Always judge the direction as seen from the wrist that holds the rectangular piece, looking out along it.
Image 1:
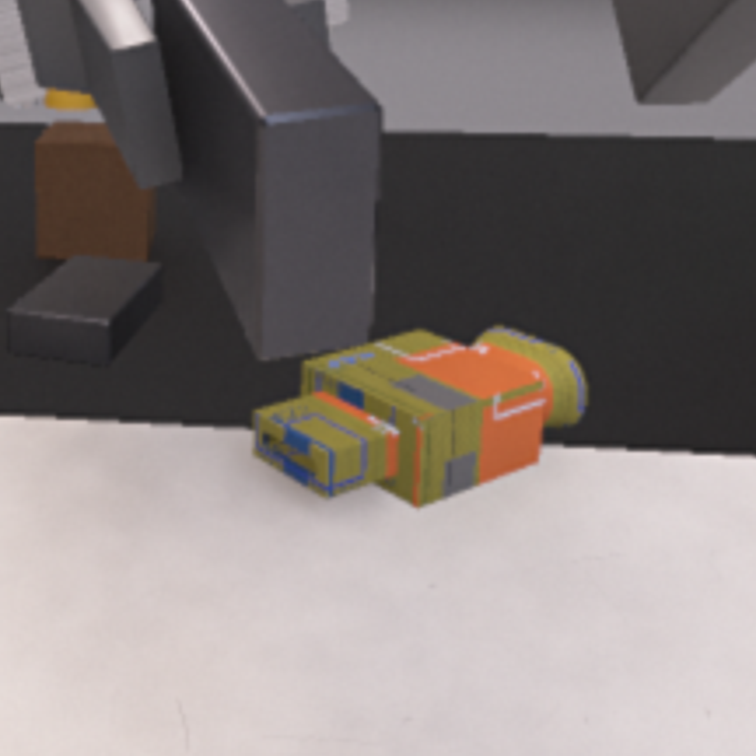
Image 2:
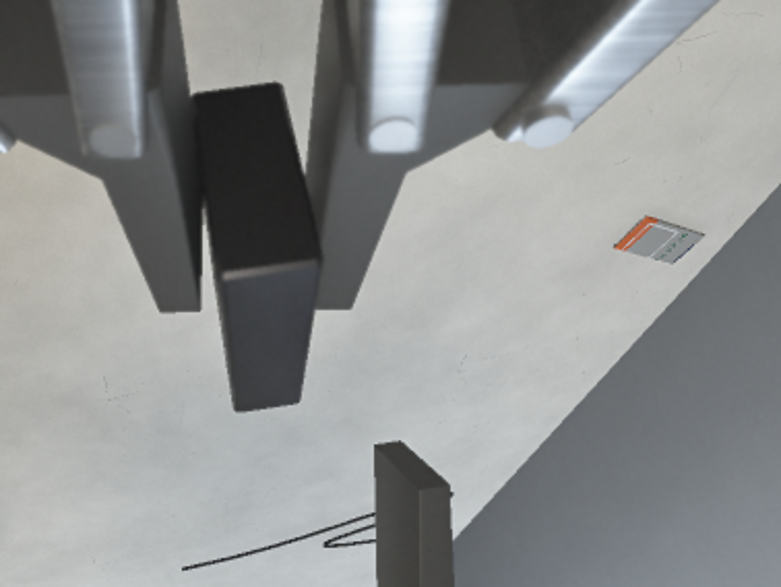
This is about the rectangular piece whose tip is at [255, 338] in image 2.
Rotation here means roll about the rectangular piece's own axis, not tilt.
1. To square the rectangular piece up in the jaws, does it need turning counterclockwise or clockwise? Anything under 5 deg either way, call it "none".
Clockwise

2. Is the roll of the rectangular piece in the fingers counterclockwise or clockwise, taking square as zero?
Counterclockwise

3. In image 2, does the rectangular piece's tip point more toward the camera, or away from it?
Away
